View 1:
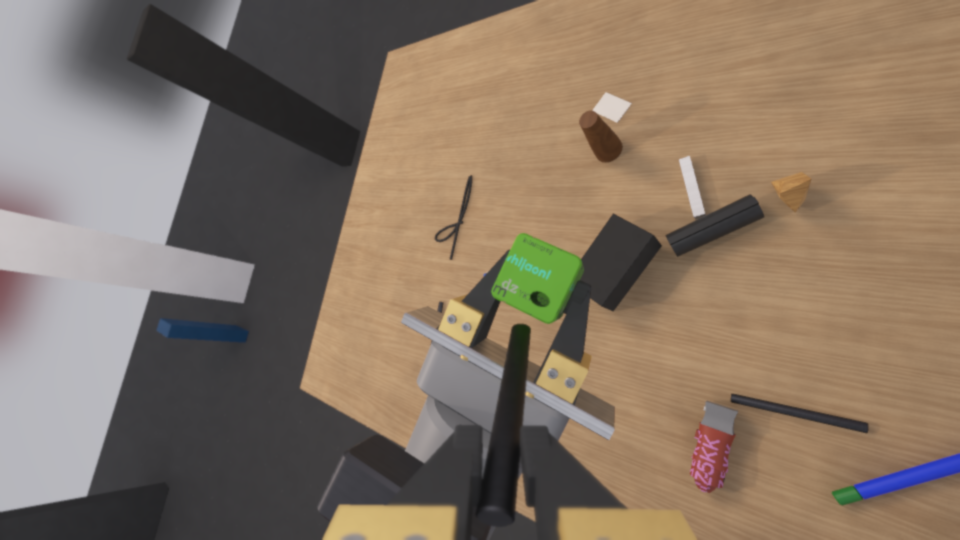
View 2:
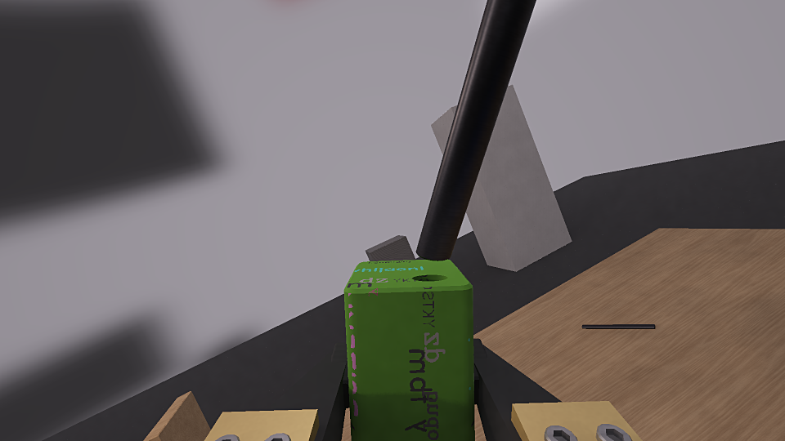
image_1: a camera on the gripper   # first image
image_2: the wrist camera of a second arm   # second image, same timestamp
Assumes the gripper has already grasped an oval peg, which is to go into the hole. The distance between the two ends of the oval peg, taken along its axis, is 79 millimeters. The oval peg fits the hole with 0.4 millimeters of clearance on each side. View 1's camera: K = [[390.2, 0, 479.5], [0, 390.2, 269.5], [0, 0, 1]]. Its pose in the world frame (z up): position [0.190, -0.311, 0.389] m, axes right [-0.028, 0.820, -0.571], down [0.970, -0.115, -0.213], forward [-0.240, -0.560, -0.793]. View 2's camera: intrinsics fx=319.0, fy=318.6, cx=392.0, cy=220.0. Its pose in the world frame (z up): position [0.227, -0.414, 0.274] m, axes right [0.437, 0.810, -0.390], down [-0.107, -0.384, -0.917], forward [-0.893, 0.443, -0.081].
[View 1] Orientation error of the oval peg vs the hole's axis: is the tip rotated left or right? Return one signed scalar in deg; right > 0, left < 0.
-6

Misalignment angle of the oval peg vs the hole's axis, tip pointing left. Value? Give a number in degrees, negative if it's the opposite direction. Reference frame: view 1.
6

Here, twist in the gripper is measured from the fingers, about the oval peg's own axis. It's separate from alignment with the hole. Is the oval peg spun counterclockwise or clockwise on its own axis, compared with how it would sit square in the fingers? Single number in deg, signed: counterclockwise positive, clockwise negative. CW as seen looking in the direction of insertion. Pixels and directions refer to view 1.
1

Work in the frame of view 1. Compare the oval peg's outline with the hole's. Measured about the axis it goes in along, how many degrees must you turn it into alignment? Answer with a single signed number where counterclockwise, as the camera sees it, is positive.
-23 degrees

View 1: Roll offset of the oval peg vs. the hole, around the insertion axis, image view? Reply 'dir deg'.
ccw 23

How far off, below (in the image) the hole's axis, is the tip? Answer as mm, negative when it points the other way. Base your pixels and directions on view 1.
11

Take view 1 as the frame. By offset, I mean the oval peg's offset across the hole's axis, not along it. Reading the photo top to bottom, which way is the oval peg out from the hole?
Toward the bottom

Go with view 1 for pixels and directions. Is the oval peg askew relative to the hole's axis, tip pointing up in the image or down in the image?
Up
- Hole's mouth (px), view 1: x=539, y=299
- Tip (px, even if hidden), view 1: x=521, y=328
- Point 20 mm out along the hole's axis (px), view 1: x=532, y=298
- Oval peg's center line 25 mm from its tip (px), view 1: x=516, y=363
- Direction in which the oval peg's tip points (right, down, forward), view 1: [0.16, -0.30, 0.94]
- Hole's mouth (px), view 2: x=429, y=277
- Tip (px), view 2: x=433, y=255
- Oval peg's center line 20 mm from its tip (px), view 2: x=464, y=153
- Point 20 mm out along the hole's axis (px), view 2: x=427, y=192
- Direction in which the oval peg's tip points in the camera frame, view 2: [-0.22, 0.90, 0.37]
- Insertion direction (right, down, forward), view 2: [0.03, 1.00, 0.08]
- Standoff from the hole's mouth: 8 mm
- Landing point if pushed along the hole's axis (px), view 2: x=434, y=295
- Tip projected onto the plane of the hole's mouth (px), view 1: x=524, y=327

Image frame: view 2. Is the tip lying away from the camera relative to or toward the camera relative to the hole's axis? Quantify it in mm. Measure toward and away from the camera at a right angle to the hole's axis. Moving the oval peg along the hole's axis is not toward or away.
13 mm toward

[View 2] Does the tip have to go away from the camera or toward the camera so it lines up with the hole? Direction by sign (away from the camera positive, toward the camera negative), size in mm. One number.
13

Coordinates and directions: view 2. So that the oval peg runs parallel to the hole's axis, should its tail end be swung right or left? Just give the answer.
Left

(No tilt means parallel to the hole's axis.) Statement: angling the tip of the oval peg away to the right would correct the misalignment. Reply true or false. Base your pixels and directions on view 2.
true
